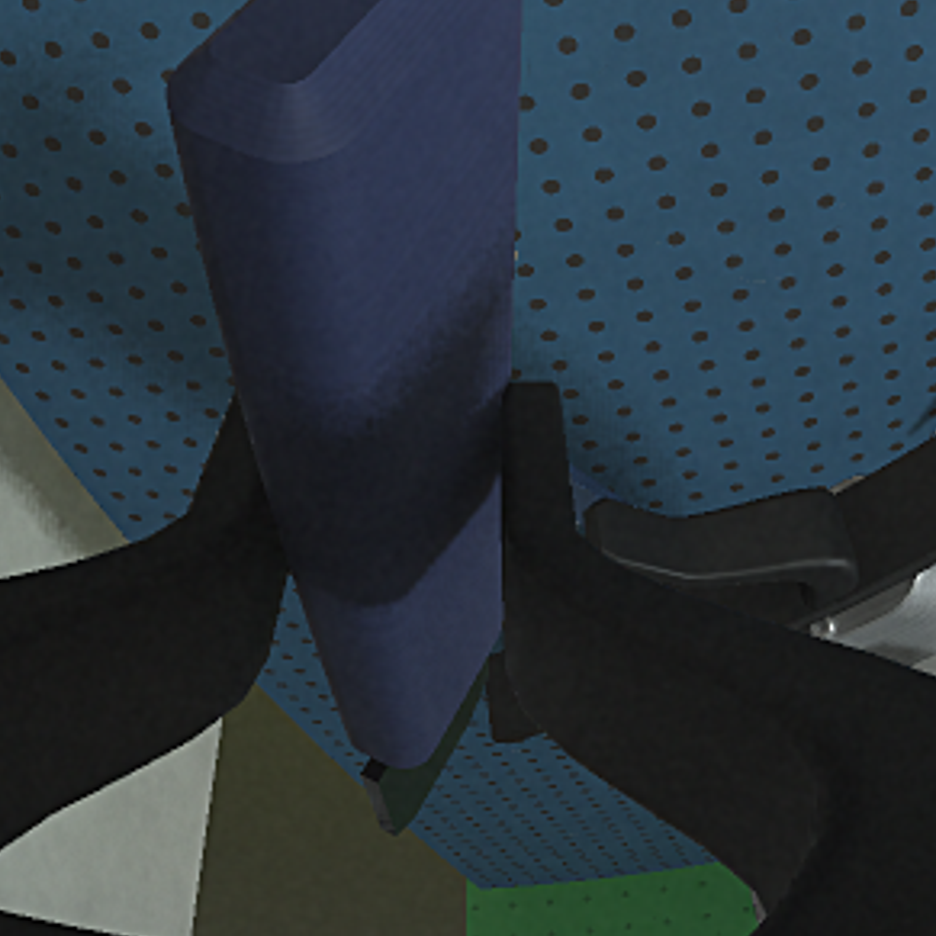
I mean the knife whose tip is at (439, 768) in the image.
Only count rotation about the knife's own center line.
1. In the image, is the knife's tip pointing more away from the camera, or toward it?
Away
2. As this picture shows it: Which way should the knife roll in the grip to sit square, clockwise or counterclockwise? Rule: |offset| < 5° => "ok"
Counterclockwise
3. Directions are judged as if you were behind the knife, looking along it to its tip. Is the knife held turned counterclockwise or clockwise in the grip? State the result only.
Clockwise
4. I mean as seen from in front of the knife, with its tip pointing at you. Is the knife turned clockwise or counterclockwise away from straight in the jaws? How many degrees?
Counterclockwise, 25°
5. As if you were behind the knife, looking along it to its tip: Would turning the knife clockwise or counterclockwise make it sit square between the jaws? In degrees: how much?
Counterclockwise, 25°
